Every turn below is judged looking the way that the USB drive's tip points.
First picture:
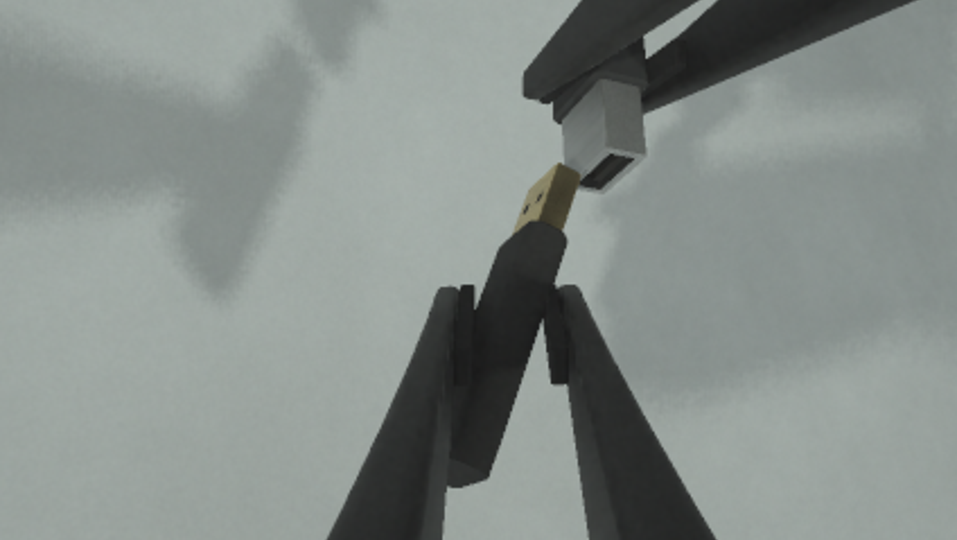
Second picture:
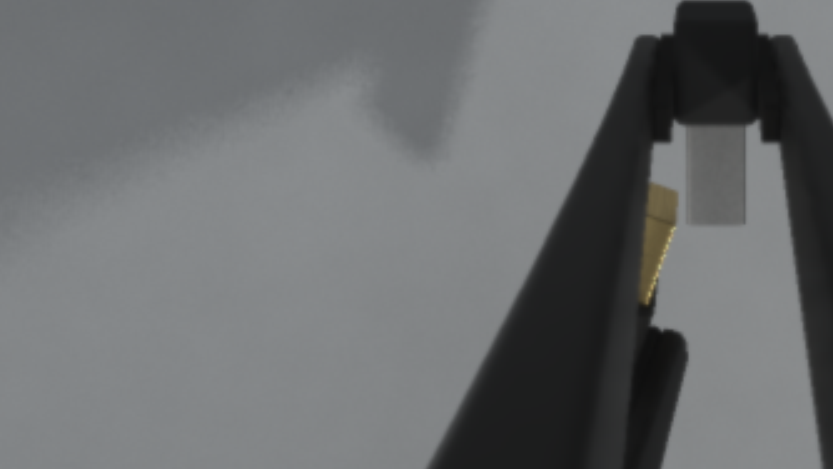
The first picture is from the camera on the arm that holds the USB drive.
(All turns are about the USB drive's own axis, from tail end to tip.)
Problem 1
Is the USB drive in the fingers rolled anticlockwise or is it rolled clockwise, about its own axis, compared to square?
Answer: clockwise
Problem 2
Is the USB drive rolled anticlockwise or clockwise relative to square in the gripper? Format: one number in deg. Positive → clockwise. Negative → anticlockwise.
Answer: 24
